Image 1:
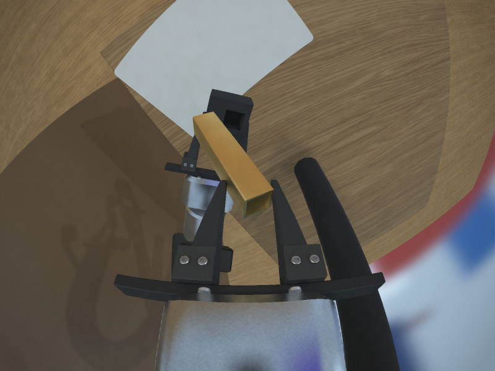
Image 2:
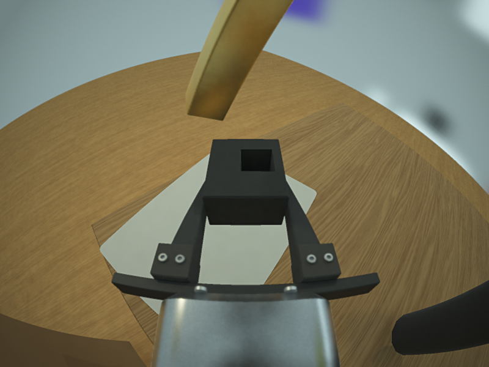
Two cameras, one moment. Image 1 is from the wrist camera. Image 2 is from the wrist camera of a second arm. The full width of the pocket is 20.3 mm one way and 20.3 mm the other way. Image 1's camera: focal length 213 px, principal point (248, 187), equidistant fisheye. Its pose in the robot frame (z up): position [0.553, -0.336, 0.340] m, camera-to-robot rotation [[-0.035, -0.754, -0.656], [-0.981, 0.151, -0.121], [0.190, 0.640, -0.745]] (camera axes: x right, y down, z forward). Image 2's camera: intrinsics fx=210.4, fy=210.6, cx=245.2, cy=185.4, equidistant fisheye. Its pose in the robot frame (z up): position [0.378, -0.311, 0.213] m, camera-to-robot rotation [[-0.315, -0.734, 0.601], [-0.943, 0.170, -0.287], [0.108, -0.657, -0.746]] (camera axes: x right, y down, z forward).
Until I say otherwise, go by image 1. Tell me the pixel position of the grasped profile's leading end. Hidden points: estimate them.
(204, 123)
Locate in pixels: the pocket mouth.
(233, 120)
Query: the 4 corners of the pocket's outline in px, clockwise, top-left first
(226, 109), (245, 113), (240, 130), (221, 126)
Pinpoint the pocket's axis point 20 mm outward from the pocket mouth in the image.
(233, 127)
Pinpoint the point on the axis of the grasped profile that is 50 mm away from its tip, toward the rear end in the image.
(226, 157)
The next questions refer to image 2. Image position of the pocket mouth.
(257, 159)
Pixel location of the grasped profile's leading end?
(203, 105)
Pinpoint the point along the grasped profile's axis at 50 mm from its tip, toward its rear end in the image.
(245, 19)
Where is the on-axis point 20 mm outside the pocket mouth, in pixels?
(258, 132)
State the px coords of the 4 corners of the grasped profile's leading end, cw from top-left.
(185, 92), (218, 98), (224, 121), (186, 114)
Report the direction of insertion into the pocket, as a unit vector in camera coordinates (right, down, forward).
[0.00, 0.66, 0.76]
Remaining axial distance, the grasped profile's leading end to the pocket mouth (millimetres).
34.9 mm
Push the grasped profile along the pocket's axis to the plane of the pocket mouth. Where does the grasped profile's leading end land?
(210, 155)
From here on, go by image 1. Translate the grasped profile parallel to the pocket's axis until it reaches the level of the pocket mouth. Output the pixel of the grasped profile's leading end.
(207, 111)
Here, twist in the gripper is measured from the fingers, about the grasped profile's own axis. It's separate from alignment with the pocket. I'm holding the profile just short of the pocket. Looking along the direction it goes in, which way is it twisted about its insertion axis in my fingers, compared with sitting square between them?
Clockwise
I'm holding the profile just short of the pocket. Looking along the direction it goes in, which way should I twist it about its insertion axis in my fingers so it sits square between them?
Counterclockwise
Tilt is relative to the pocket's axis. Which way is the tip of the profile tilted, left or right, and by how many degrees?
Left, 25 degrees
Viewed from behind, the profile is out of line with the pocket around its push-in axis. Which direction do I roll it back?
Clockwise
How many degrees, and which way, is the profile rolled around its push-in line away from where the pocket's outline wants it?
15° counterclockwise.
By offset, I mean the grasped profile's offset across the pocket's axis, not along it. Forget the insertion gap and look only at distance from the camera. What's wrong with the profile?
Too close to the camera.
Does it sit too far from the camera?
No.
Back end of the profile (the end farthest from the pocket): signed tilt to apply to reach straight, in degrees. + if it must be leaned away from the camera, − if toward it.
-9°
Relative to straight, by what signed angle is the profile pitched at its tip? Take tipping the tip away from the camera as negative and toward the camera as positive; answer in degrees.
+9°
